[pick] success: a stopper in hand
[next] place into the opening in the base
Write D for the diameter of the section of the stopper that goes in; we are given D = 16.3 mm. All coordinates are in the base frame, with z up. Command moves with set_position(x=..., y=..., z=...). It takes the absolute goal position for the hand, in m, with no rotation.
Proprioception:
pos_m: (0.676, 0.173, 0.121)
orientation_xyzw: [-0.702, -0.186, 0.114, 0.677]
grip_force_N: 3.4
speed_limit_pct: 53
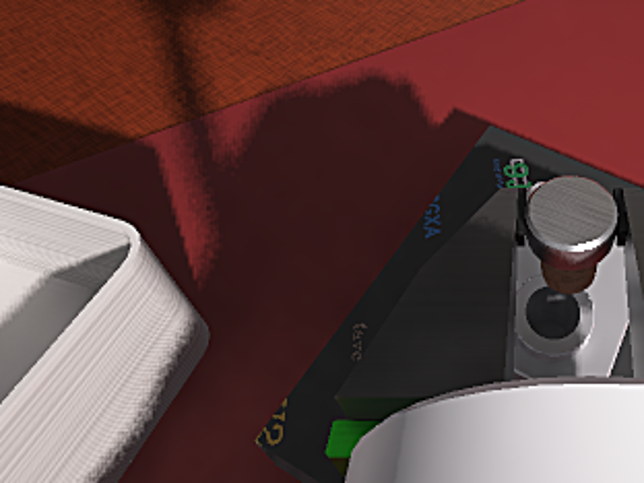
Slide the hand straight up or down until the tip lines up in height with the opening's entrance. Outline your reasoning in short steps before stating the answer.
Now at (0.676, 0.173, 0.121)
Move by (0.000, 0.000, -0.028)
x: 0.676 + 0.000 = 0.676
y: 0.173 + 0.000 = 0.173
z: 0.121 - 0.028 = 0.093
=> set_position(x=0.676, y=0.173, z=0.093)
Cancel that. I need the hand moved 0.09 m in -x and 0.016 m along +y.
set_position(x=0.586, y=0.189, z=0.121)
